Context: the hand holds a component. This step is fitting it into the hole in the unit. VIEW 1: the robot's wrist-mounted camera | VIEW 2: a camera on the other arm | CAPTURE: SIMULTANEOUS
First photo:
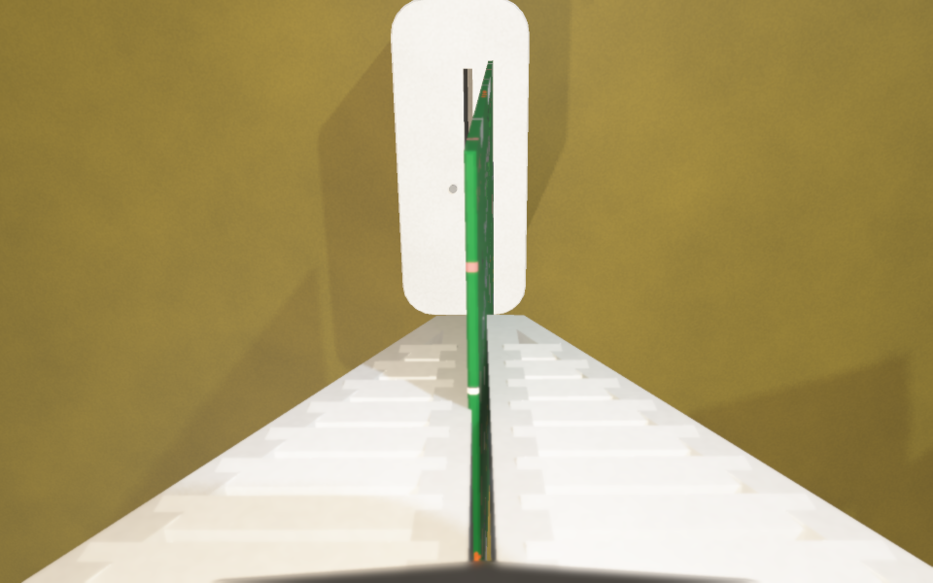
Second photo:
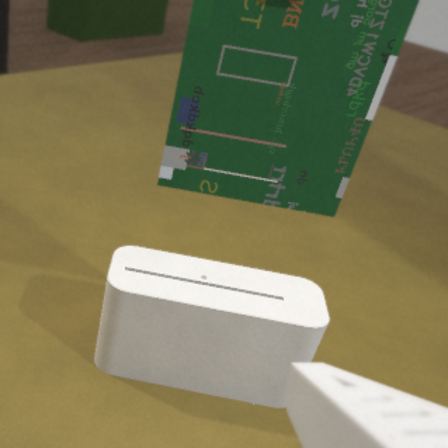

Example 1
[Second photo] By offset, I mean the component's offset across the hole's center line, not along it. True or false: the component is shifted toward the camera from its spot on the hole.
True
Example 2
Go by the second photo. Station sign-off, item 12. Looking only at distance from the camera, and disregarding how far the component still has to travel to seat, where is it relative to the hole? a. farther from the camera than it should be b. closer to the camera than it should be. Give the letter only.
b
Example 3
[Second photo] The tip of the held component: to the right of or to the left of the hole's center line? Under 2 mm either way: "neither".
right
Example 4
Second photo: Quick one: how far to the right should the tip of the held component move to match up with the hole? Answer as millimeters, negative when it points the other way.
-5.3
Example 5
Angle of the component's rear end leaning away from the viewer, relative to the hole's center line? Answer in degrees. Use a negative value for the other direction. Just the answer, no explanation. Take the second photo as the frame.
1
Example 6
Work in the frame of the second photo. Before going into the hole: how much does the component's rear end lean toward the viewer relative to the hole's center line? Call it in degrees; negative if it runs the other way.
-1
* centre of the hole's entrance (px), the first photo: (469, 188)
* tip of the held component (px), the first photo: (491, 206)
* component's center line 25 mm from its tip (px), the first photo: (488, 246)
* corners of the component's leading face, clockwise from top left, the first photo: (488, 68), (493, 68), (493, 328), (489, 328)
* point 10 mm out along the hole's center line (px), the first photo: (468, 199)
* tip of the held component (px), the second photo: (244, 200)
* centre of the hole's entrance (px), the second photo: (203, 283)
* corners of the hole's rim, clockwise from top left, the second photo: (126, 266), (282, 296), (283, 300), (125, 270)
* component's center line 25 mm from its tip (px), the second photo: (269, 118)
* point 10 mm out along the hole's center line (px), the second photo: (210, 258)
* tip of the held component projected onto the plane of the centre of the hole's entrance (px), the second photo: (217, 294)
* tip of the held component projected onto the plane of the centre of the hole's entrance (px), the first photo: (490, 168)
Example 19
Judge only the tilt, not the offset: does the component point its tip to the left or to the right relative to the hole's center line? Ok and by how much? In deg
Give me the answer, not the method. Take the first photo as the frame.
right, 1°
